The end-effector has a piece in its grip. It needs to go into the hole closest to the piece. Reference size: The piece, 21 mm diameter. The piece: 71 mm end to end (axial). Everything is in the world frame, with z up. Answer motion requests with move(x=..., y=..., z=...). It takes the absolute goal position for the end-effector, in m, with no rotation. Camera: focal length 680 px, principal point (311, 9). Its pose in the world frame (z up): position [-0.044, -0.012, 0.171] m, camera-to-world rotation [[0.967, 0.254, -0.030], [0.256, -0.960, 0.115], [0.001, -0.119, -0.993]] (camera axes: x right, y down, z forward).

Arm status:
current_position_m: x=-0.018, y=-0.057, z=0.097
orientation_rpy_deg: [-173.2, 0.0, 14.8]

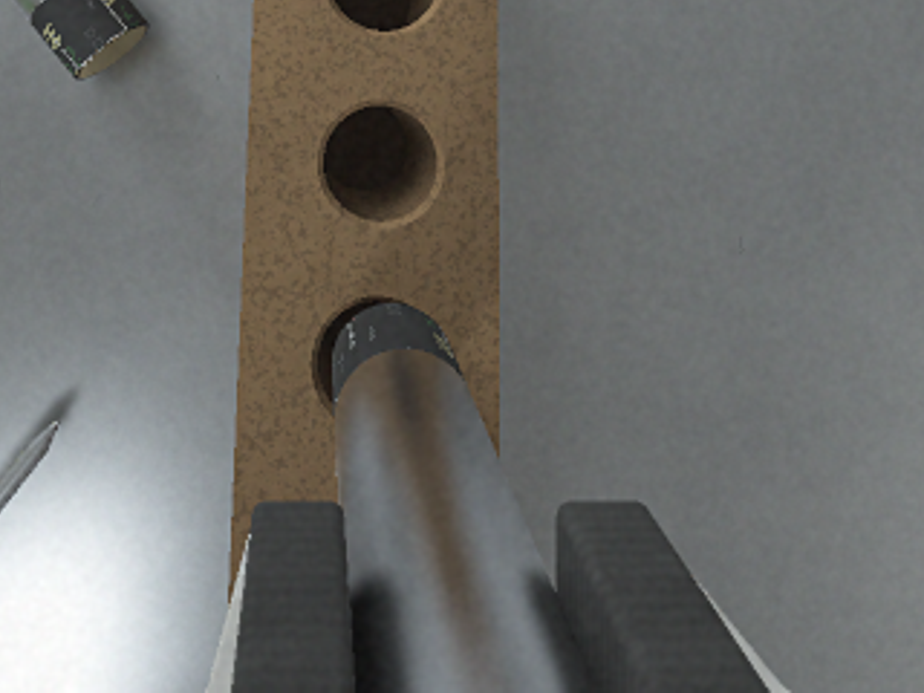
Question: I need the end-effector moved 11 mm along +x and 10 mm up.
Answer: move(x=-0.007, y=-0.057, z=0.107)
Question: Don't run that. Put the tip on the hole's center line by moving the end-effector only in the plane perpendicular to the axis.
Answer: move(x=-0.020, y=-0.060, z=0.097)
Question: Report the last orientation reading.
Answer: [-173.2, 0.0, 14.8]
